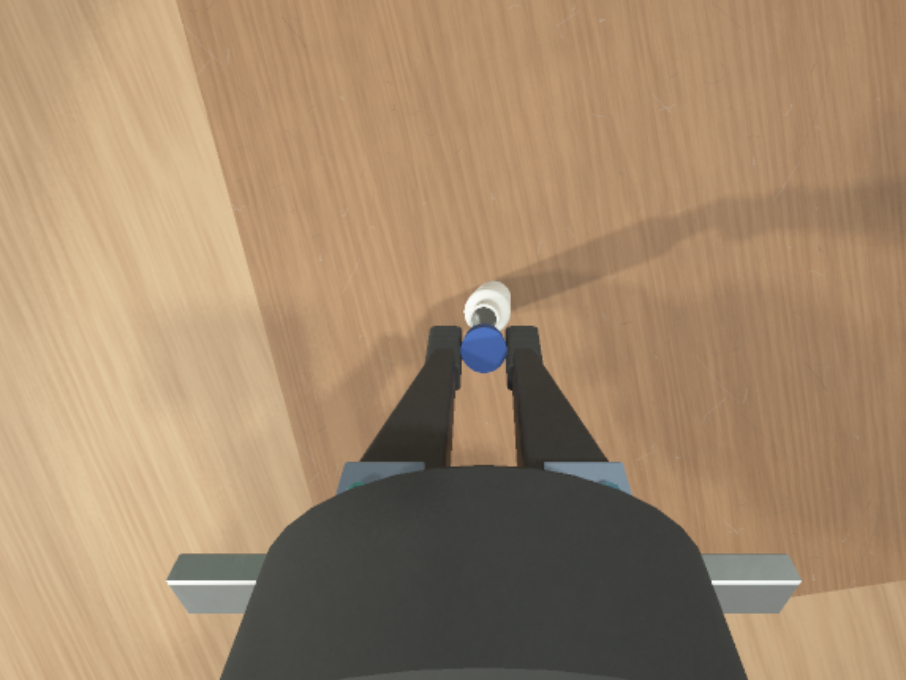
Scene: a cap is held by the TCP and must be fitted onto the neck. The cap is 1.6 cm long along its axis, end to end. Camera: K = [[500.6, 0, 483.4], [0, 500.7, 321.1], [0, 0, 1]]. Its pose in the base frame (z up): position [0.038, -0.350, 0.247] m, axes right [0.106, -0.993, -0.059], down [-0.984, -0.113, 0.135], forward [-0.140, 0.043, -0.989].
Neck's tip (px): (483, 319)
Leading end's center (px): (483, 344)
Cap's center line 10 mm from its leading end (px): (483, 348)
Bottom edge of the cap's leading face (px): (483, 364)
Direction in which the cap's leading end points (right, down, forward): [0.00, -0.08, 1.00]
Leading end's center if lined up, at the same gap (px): (483, 320)
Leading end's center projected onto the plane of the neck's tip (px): (484, 343)

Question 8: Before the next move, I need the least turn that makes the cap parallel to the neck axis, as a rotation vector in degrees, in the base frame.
[-3, -4, 0]

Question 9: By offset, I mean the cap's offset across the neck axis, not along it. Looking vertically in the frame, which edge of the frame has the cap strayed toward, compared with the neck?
The bottom edge

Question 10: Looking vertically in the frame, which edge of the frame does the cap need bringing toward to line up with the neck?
The top edge

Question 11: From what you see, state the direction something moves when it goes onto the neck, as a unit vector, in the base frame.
[0.00, 0.00, -1.00]

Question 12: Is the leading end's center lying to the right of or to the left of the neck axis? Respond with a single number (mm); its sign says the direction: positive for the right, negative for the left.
0.1

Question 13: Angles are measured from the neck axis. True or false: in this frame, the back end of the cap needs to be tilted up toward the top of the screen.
False

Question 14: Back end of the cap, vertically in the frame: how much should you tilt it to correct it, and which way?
3°, down

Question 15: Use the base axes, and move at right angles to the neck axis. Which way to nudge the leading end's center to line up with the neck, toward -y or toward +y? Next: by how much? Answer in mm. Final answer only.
0.9 mm +y

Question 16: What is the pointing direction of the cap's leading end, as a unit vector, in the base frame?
[-0.06, 0.05, -1.00]
